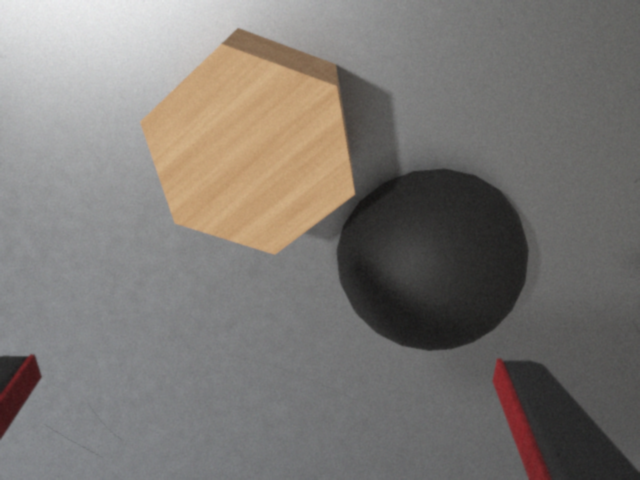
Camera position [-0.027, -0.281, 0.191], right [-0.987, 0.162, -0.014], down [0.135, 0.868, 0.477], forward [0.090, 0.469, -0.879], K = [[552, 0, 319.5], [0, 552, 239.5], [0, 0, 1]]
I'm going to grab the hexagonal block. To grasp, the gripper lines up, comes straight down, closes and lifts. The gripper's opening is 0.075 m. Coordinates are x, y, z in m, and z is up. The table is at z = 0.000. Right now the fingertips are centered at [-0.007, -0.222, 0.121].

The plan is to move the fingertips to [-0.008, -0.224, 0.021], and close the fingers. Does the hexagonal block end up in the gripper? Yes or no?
No

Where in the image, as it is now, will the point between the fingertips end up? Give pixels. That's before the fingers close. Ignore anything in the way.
[298, 148]

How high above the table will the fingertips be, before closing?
0.021 m

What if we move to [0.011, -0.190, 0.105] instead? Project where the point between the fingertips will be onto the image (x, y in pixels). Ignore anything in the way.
[224, 438]

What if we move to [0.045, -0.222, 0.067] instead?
[91, 247]

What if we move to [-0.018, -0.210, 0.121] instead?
[342, 413]

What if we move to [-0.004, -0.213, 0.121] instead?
[255, 406]

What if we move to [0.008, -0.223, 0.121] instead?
[172, 372]

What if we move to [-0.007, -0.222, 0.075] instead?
[285, 236]
